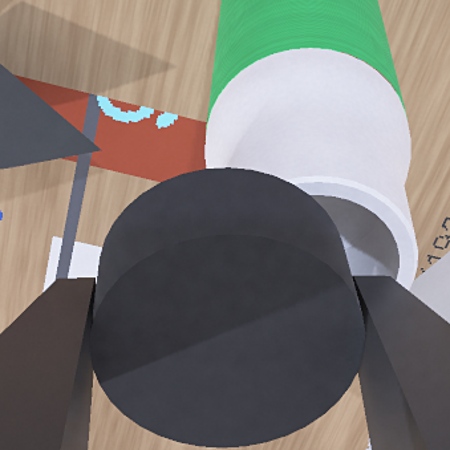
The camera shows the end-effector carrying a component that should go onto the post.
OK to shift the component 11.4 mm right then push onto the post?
Not yet. Tilt the component's rear end 5° left and 2° away from the camera, pivoting on its leading end. Then make that move, and guide it straight on.
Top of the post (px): (314, 266)
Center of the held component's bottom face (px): (222, 275)
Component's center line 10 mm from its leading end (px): (226, 325)
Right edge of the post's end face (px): (413, 266)
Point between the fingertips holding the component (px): (224, 293)
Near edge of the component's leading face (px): (218, 166)
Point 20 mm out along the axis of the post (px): (321, 378)
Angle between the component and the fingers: 0°
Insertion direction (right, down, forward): [0.04, -0.60, 0.80]
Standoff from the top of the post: 1.5 mm
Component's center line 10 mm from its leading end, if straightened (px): (219, 327)
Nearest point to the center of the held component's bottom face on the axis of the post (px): (314, 274)
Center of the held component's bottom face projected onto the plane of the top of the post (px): (223, 267)
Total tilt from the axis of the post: 5°
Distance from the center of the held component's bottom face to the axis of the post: 11.4 mm
